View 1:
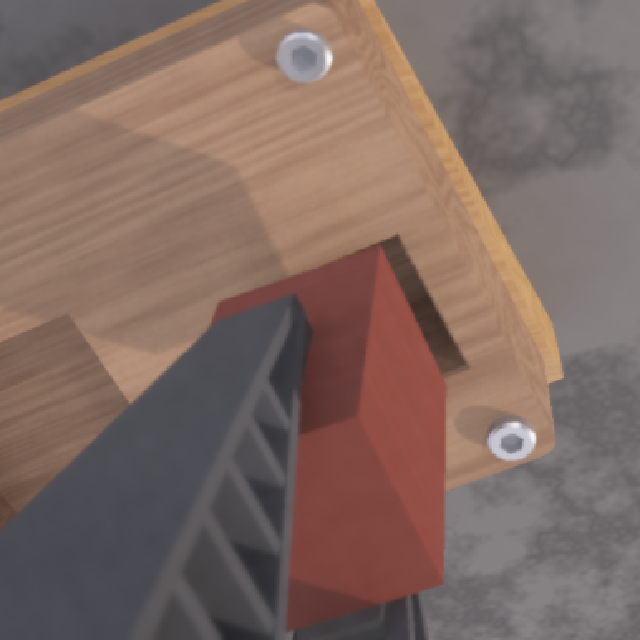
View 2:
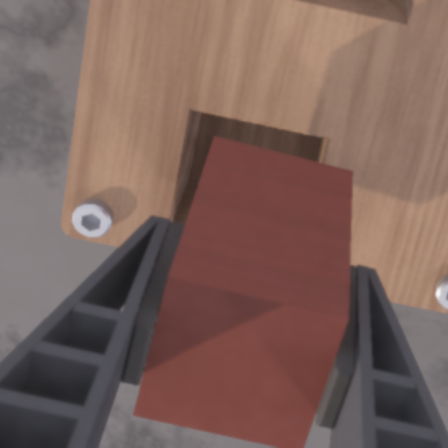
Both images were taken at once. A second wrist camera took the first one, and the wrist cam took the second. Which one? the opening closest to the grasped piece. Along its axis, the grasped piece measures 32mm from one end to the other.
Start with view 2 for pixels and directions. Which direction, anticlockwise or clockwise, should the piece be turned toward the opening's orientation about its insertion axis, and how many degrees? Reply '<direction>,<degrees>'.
anticlockwise,3.1
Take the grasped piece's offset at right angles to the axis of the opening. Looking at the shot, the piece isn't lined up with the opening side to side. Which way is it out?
Right
